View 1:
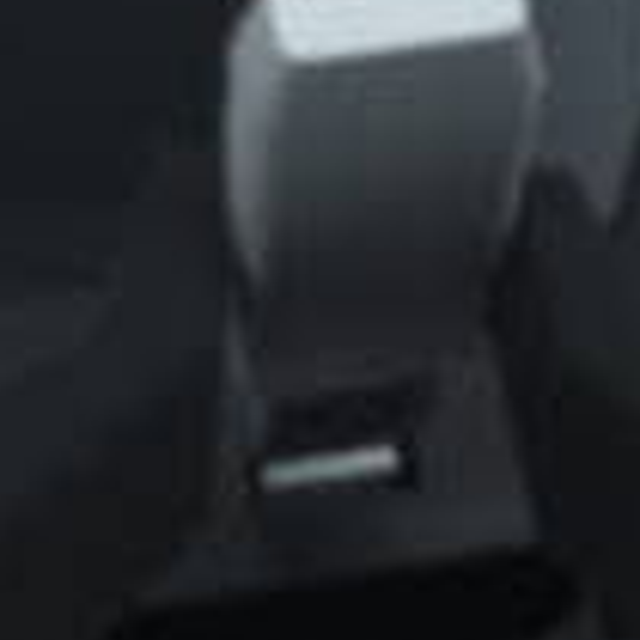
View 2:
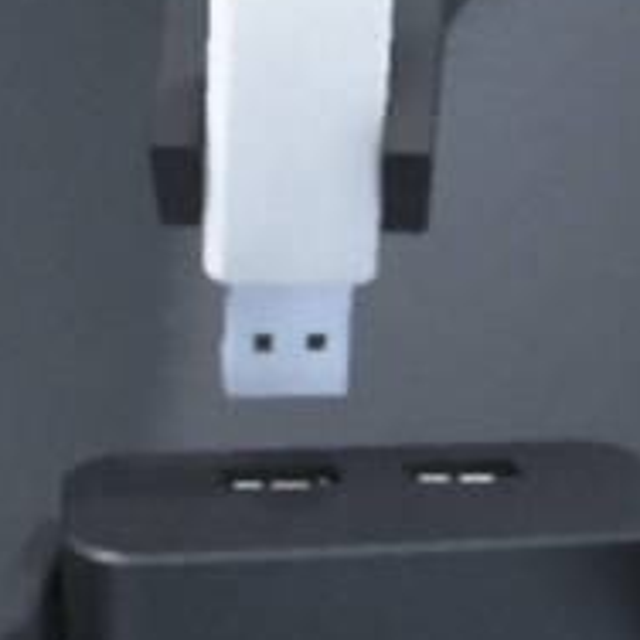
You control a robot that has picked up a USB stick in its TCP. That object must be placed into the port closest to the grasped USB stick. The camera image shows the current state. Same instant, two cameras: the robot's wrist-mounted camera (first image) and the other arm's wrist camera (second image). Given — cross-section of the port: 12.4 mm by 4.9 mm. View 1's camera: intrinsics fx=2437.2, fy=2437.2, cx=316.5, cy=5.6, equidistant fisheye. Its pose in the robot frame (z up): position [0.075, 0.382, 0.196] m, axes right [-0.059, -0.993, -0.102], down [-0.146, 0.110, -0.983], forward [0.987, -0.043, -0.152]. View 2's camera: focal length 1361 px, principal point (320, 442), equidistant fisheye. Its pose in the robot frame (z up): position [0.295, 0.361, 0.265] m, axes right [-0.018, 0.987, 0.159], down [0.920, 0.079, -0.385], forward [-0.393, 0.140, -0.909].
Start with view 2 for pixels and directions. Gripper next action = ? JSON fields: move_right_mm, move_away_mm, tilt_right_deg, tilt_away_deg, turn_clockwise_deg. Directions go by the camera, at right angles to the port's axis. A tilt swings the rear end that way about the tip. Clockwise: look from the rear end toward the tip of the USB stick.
{"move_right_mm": 0.0, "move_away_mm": 0.0, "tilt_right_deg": 0, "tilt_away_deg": 0, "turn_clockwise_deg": 0}
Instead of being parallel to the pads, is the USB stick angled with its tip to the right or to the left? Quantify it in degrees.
Left, 1°
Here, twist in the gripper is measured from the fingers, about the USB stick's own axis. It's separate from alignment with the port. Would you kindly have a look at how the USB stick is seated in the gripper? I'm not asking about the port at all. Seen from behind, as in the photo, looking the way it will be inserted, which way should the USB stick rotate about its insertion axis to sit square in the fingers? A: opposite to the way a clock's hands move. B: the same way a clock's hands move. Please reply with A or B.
B
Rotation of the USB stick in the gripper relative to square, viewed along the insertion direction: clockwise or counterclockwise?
Counterclockwise
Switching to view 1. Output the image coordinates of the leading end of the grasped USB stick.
(341, 418)
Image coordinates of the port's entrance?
(333, 472)
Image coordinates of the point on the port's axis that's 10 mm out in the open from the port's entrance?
(342, 413)
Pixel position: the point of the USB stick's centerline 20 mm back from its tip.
(359, 278)
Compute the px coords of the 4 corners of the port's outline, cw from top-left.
(243, 456), (409, 430), (423, 489), (256, 516)
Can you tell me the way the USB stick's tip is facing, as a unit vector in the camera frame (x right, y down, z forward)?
[-0.05, 0.58, 0.81]
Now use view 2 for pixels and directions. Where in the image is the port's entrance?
(281, 475)
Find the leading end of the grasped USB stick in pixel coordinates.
(284, 390)
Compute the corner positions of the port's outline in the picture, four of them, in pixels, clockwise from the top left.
(218, 469), (335, 465), (344, 482), (224, 487)
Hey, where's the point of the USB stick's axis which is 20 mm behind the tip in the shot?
(292, 194)
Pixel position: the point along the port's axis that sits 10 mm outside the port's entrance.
(284, 384)
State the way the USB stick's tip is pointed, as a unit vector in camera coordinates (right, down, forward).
[-0.05, 0.93, 0.35]
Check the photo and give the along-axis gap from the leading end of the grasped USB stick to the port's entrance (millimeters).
9.3 mm
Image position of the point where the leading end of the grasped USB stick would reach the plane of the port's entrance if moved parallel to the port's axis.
(281, 475)
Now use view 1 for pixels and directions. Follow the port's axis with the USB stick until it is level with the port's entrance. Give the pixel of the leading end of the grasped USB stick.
(333, 473)
